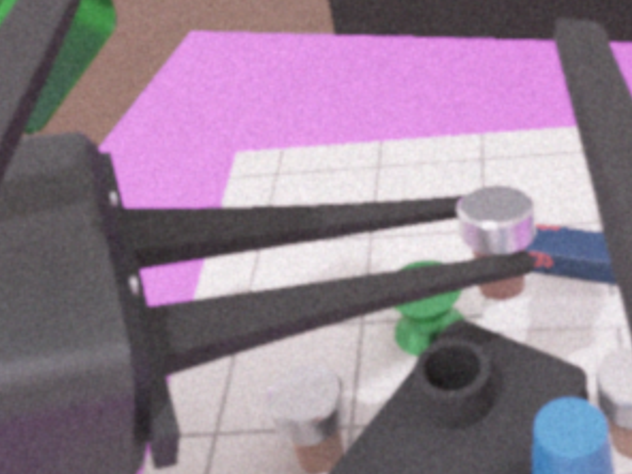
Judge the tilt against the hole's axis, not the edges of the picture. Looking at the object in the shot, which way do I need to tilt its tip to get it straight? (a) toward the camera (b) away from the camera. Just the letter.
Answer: b
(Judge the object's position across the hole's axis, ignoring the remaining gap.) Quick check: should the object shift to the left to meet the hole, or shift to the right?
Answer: It should shift to the left.
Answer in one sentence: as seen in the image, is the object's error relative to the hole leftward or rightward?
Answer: Its error is rightward.
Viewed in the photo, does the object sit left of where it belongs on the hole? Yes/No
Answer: No
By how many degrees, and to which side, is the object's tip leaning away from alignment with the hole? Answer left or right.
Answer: 2 degrees, left
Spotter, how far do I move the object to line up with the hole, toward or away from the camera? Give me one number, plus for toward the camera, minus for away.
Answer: +29.5 mm
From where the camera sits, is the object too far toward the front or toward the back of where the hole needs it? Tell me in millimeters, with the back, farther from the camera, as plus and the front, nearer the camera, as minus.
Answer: +29.5 mm
